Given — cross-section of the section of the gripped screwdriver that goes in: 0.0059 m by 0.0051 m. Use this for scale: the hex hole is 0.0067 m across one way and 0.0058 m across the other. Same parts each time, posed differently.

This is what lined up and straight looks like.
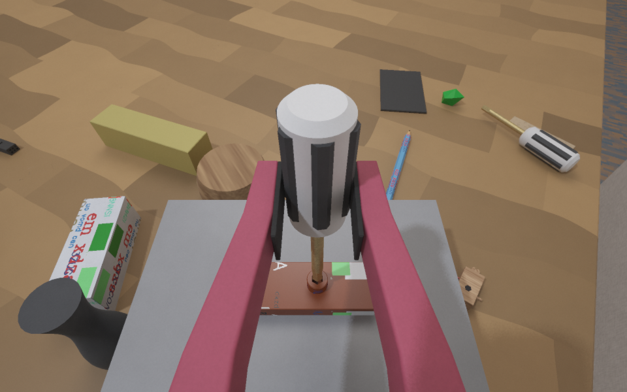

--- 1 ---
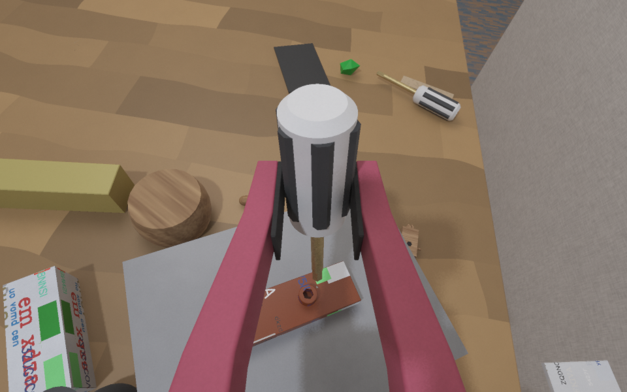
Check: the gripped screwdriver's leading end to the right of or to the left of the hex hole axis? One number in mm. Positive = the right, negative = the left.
3
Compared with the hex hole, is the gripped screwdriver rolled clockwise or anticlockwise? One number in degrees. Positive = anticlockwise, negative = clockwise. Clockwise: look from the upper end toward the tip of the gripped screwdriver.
-22
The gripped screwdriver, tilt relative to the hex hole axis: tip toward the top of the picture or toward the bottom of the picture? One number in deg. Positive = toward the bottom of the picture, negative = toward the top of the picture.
7
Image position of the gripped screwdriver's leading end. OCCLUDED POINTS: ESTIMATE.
(317, 276)

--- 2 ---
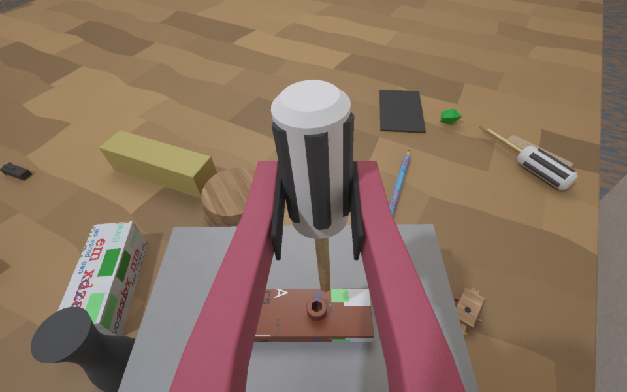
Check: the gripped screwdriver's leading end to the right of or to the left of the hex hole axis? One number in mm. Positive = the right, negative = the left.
5
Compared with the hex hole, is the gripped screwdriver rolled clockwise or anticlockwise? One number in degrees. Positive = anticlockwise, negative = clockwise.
0
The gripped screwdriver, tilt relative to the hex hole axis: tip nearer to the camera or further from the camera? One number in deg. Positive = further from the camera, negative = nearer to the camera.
-3
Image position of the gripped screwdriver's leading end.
(325, 287)

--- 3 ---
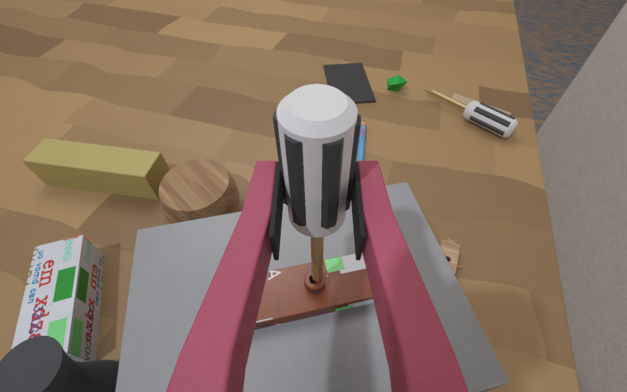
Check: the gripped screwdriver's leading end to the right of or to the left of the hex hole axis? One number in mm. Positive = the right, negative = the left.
1
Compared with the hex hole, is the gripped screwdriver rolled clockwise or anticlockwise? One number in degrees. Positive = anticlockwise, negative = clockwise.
3
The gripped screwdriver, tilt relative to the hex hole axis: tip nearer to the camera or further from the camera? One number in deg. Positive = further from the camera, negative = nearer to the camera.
0
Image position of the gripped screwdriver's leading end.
(317, 276)

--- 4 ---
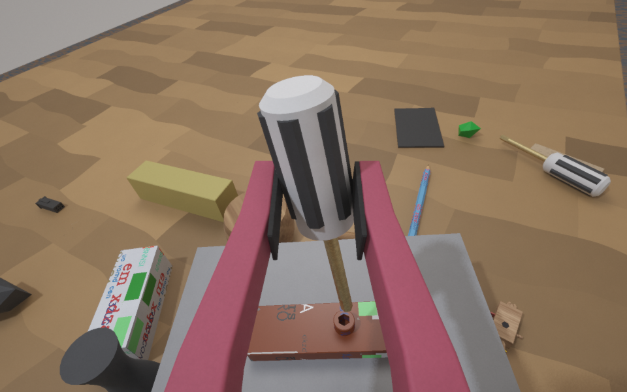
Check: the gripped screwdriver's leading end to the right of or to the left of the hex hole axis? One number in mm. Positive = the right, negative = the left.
2
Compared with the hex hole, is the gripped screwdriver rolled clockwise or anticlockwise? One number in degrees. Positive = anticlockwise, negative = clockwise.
-19
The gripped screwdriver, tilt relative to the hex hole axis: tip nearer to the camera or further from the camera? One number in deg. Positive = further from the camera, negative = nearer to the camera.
-7
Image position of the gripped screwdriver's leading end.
(346, 307)

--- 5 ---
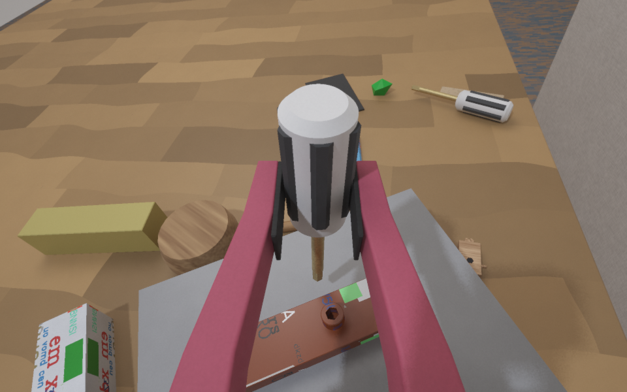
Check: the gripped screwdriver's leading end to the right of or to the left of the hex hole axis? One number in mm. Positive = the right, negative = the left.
-2
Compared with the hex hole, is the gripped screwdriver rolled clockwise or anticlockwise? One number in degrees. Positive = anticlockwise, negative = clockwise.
-23
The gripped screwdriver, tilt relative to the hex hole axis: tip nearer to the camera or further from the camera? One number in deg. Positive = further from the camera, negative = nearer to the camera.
4
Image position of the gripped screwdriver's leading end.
(317, 276)

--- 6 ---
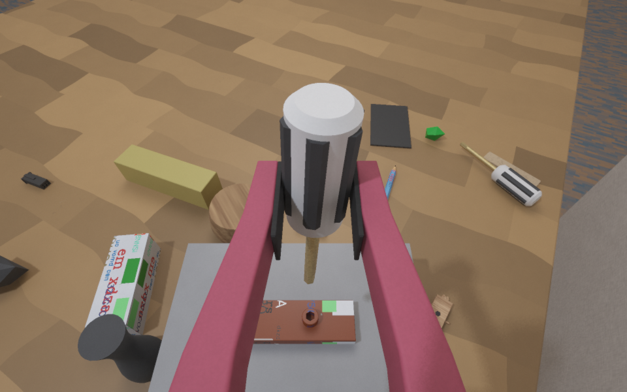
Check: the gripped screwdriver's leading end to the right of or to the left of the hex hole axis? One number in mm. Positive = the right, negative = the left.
1
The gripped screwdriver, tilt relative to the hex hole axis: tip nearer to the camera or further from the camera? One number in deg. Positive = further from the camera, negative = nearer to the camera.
-2
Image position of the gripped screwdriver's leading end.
(309, 279)

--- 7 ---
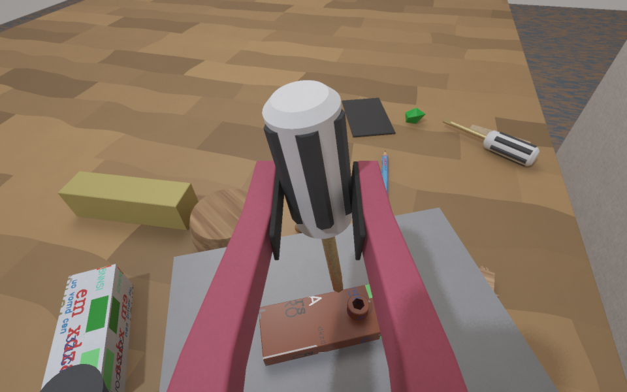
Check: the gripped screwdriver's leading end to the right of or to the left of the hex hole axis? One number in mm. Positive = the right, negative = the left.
-11
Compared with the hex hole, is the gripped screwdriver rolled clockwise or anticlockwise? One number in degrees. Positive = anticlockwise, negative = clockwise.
-12
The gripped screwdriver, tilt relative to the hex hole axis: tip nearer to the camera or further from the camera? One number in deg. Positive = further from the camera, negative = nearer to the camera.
2
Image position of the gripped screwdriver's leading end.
(338, 287)
